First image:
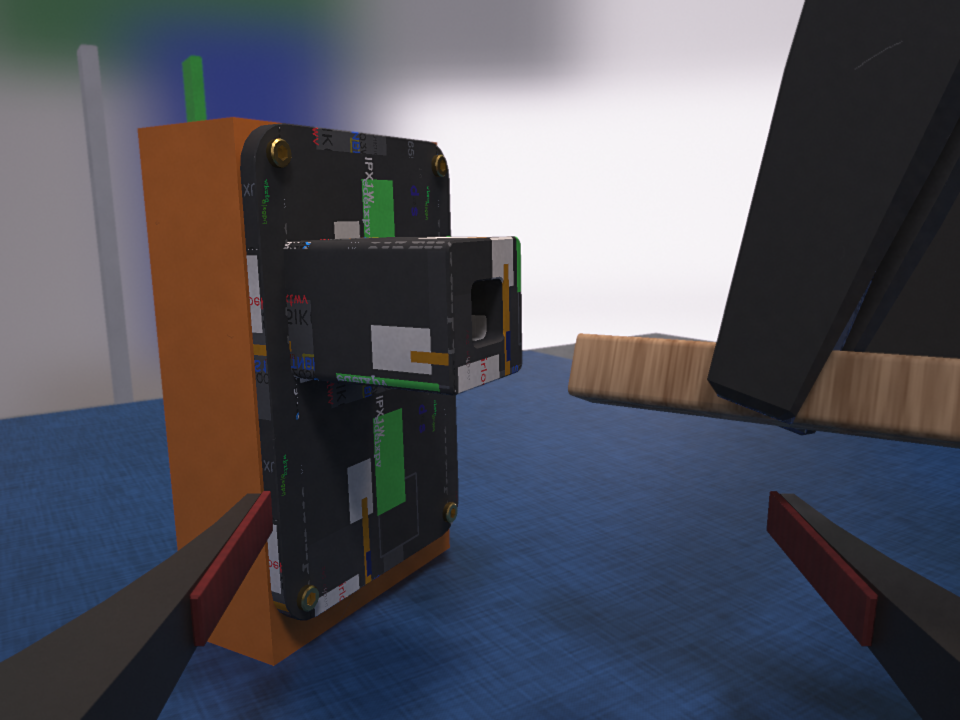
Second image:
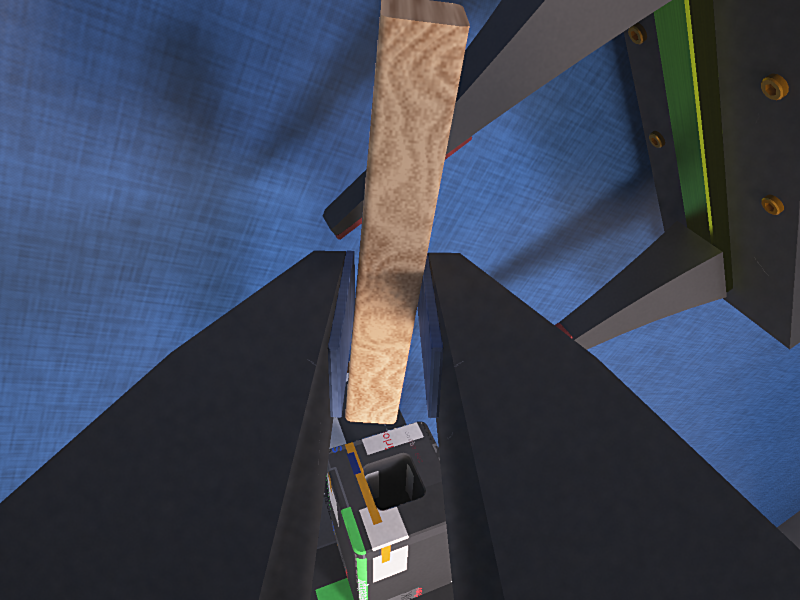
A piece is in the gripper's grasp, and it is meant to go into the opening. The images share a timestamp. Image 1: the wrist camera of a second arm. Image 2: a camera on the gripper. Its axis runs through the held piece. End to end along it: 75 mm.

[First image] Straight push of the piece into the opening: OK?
Not yet. Swing the piece's back end 6 degrees farther from the camera, pivoting on its leading end. Turn it 21 degrees counterclockwise, as seen from its back end. Move the piece 8.6 mm up in the image and 3.4 mm closer to the camera. Then slide it straight in.
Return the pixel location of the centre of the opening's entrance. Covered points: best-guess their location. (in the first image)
(488, 311)
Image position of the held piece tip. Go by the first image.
(586, 368)
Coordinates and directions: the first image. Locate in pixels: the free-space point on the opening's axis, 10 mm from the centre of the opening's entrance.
(540, 314)
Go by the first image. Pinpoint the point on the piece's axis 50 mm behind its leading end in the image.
(923, 401)
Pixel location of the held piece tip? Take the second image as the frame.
(371, 402)
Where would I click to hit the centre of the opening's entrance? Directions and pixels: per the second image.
(393, 480)
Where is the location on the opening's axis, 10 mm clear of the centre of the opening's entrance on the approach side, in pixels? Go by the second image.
(394, 455)
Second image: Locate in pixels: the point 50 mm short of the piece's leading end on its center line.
(399, 192)
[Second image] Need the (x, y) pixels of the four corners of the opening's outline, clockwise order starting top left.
(361, 467), (407, 452), (426, 494), (378, 511)
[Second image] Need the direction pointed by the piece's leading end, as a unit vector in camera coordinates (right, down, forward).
[-0.12, 0.75, 0.65]
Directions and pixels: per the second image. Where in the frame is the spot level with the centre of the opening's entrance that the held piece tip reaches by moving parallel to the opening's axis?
(372, 449)
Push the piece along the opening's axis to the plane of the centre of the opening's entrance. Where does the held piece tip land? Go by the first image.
(495, 361)
